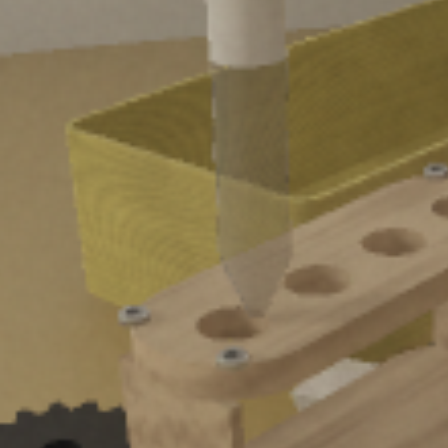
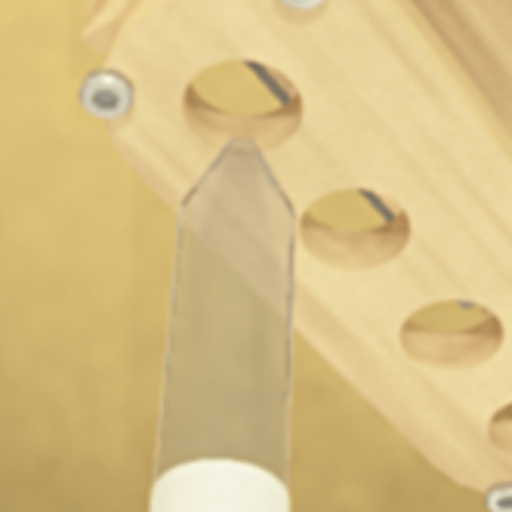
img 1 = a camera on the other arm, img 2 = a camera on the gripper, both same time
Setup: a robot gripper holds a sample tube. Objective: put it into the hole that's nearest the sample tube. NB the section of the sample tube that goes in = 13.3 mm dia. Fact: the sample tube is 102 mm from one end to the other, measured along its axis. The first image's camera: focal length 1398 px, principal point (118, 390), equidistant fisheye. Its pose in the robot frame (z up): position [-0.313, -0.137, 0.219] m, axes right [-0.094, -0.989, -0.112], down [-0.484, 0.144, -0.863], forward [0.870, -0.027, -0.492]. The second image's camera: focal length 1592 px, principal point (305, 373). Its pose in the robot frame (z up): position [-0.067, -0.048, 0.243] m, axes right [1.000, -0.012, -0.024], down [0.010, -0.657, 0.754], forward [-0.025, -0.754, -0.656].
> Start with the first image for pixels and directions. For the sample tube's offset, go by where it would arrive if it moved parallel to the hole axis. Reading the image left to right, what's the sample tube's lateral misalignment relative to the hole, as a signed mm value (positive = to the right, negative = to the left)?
+4.6 mm
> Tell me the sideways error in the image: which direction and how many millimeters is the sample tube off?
Right, 4.6 mm
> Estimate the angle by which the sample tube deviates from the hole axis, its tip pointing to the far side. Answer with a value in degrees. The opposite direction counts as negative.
-0.7
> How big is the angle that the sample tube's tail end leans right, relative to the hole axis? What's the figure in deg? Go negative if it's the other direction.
+2.4
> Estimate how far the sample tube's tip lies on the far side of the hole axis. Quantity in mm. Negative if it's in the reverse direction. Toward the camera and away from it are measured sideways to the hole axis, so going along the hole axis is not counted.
+0.4
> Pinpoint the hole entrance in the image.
(233, 323)
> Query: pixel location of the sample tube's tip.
(256, 314)
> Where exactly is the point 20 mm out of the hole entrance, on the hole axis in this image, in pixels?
(225, 226)
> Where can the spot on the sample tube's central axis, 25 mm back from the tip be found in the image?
(252, 191)
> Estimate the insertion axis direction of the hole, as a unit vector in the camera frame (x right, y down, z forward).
[0.11, 0.86, 0.49]
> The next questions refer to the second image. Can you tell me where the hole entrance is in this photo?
(242, 108)
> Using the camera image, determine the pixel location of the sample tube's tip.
(241, 145)
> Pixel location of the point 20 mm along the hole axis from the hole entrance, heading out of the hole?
(233, 227)
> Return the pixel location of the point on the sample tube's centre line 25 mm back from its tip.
(232, 305)
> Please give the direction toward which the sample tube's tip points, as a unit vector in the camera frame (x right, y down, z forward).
[0.02, -0.78, 0.62]
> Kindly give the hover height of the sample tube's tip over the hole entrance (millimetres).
1.3
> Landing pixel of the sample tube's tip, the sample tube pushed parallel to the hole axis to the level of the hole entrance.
(242, 138)
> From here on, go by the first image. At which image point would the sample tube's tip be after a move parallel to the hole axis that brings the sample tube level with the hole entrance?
(257, 320)
